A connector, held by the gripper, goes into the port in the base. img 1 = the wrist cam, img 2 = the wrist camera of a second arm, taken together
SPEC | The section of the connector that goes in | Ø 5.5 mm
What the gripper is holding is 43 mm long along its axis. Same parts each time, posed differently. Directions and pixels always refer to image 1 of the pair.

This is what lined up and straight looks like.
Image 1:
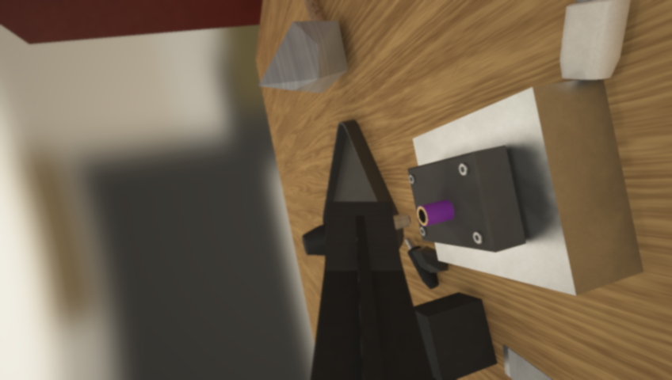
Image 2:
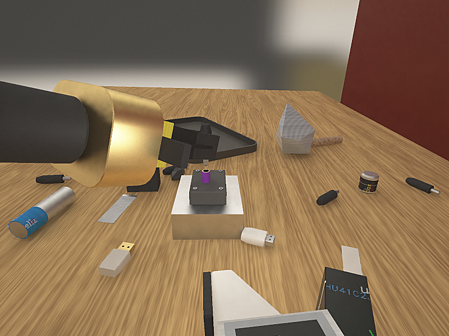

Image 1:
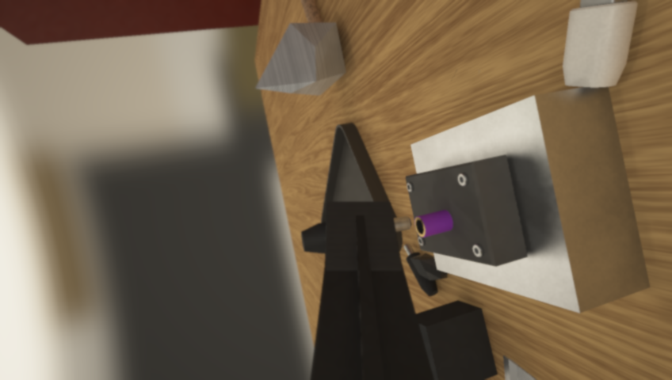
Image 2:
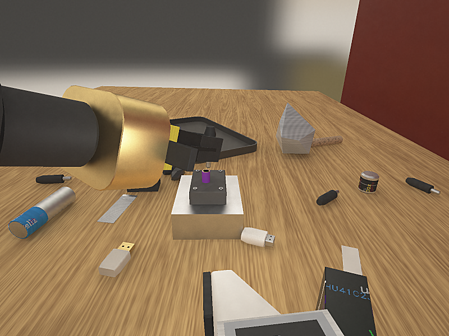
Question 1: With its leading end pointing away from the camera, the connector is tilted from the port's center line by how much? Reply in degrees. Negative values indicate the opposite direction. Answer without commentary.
-3
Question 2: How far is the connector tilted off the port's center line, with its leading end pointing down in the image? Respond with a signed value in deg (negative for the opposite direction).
4
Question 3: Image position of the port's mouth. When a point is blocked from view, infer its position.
(419, 226)
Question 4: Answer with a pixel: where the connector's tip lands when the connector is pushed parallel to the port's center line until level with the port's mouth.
(415, 220)
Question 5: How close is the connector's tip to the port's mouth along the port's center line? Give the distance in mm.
2.6 mm

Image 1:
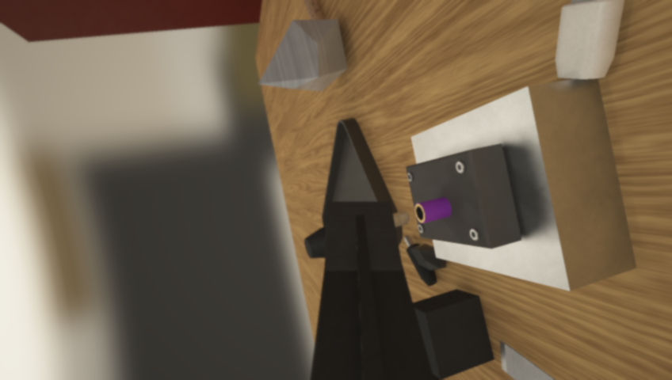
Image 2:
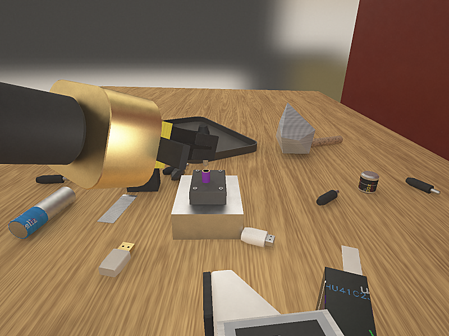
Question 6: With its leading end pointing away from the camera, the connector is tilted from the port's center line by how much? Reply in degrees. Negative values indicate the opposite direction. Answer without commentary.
5
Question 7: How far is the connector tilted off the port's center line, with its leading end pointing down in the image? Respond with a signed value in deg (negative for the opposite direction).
-4
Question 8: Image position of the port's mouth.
(419, 213)
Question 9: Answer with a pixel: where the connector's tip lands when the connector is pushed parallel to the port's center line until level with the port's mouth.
(420, 213)
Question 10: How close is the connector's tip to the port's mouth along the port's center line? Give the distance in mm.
6.2 mm
